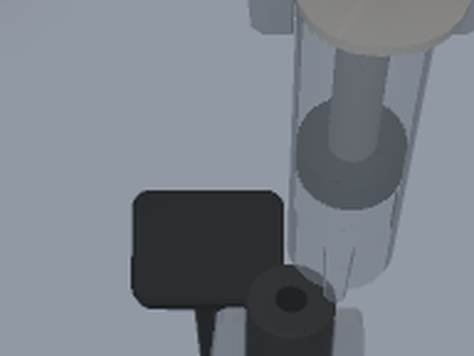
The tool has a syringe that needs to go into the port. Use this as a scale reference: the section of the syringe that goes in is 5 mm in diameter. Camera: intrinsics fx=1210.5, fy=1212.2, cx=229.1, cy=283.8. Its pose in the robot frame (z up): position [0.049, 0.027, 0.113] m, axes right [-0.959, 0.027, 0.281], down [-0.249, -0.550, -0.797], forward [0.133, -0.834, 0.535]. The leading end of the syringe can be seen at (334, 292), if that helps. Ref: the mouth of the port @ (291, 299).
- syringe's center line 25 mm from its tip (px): (343, 219)
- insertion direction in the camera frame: [0.00, 0.59, 0.80]
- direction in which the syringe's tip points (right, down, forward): [0.02, 0.46, 0.89]
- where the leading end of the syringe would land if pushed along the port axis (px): (333, 303)
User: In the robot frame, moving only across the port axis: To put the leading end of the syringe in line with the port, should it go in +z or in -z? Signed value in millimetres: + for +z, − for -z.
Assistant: -1.3
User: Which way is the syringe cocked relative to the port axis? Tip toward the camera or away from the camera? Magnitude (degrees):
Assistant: 9° away
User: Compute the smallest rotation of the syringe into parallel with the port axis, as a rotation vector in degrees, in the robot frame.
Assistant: [9, 0, -1]
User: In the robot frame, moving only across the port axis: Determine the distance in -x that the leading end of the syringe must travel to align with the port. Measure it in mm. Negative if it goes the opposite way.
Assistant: -7.4
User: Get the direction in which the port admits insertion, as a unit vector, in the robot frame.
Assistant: [-0.04, -1.00, -0.04]
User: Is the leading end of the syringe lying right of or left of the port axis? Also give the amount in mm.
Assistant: 7.5 mm right
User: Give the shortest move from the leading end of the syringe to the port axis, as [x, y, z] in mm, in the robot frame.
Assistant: [7.4, -0.3, -1.3]
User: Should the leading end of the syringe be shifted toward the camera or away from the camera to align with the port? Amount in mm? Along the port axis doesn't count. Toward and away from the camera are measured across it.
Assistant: 0.0 mm
